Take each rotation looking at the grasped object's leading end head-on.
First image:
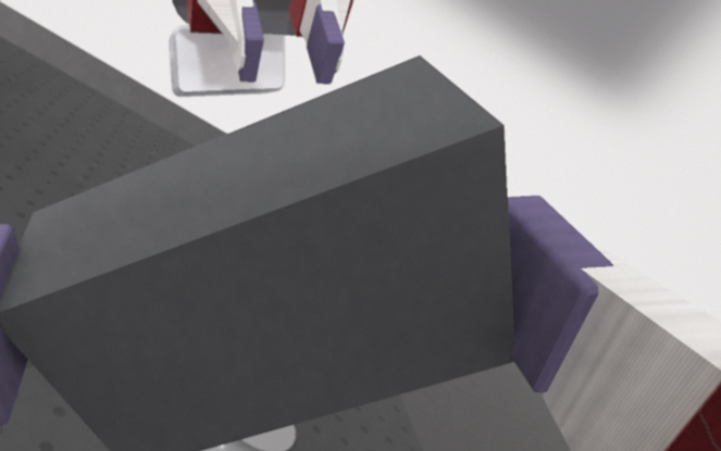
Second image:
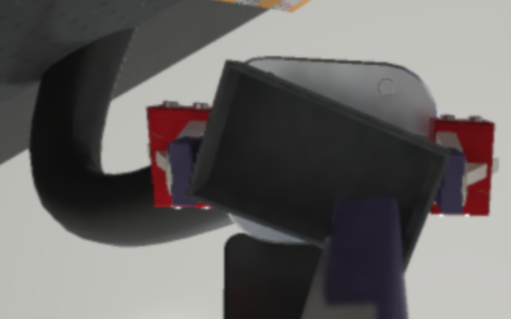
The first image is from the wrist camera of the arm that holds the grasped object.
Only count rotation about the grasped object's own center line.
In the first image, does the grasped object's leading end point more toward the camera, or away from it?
Away
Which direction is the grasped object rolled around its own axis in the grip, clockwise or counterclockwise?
Clockwise
